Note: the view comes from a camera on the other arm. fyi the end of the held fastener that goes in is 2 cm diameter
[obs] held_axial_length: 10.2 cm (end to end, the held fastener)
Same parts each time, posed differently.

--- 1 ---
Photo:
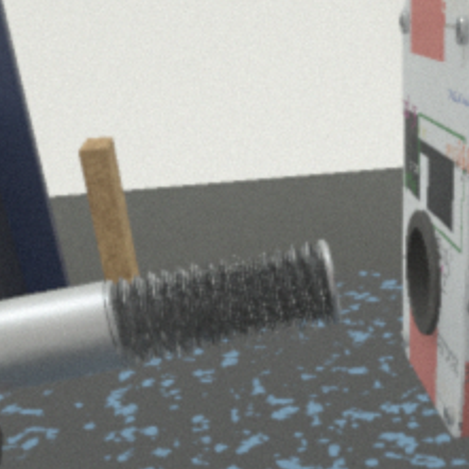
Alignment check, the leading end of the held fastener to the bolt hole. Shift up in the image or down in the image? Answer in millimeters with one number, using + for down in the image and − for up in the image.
0.1

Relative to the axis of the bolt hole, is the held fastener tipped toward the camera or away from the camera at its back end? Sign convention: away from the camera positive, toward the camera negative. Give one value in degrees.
1.4

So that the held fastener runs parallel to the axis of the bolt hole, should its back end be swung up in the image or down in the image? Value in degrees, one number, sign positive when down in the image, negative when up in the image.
-5.4
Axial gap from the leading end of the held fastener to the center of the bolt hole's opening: 20.0 mm

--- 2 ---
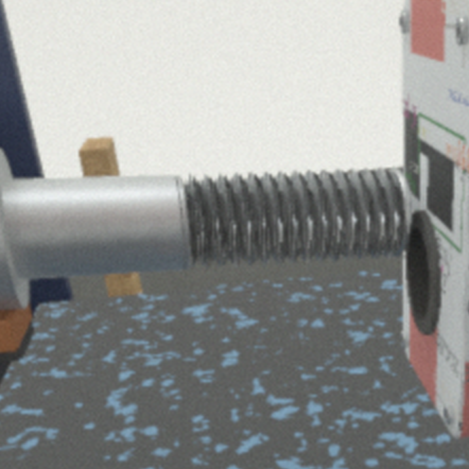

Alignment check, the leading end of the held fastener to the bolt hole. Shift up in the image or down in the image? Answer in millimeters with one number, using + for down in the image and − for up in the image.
13.8

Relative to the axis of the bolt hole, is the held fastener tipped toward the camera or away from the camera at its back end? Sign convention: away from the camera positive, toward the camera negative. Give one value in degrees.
-6.8

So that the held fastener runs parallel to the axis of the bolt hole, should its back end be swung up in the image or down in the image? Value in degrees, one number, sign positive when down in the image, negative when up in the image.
2.0
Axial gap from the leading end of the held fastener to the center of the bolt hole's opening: 3.3 mm

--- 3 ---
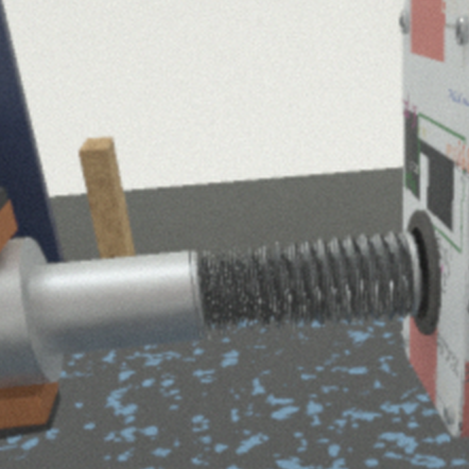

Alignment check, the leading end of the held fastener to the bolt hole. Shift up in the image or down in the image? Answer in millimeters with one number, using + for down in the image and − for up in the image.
0.1

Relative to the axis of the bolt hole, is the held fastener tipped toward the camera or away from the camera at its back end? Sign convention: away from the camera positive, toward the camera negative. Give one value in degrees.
0.2

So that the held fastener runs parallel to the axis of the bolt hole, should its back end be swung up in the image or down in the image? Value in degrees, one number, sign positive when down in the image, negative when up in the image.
-0.2
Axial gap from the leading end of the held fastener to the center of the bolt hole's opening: 1.6 mm
